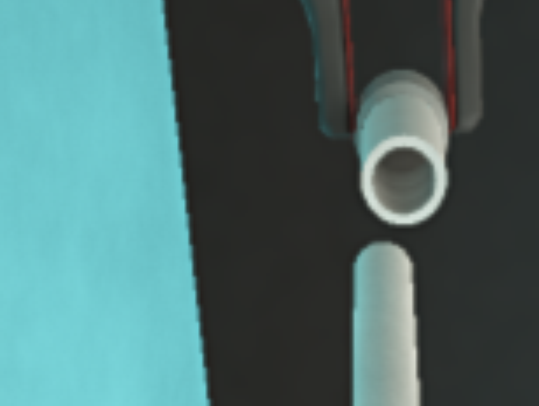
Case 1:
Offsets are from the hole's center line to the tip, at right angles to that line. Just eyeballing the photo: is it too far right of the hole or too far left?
It's too far left.
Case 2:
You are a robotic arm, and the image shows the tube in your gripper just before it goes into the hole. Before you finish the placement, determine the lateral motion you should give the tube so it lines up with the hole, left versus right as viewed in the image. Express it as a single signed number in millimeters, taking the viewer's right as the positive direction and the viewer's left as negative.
+4 mm
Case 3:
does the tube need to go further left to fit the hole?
no
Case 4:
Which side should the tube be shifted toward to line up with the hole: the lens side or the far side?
the lens side
